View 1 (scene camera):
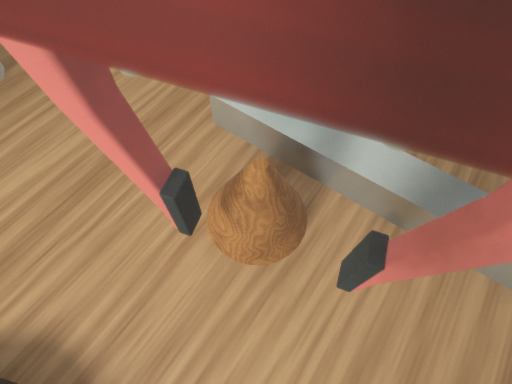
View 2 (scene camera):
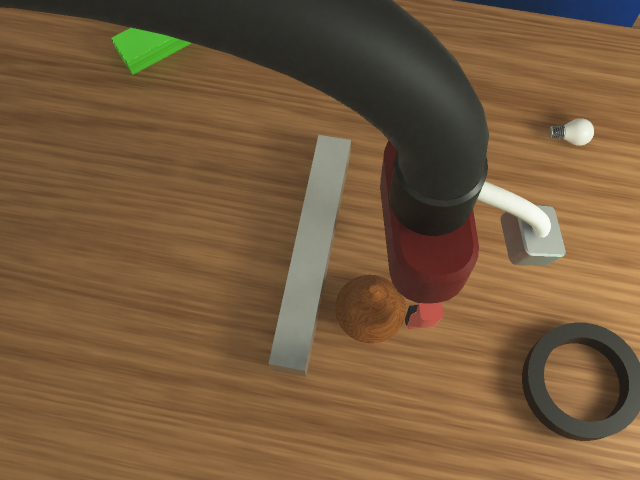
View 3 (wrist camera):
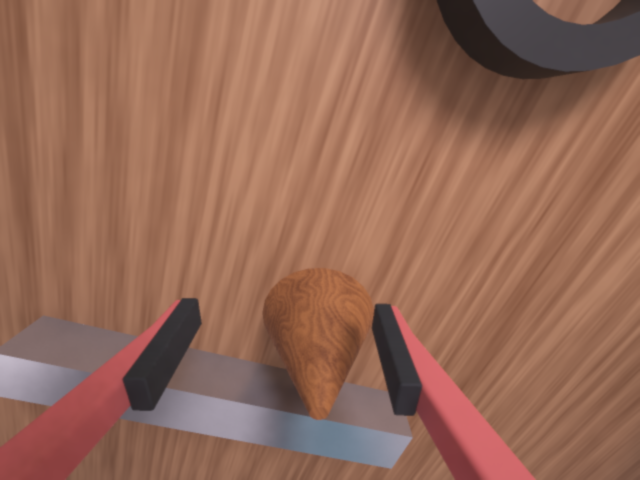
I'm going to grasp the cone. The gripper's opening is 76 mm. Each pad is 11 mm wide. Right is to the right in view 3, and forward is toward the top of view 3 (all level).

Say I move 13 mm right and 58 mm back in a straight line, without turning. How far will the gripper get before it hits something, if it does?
All the way
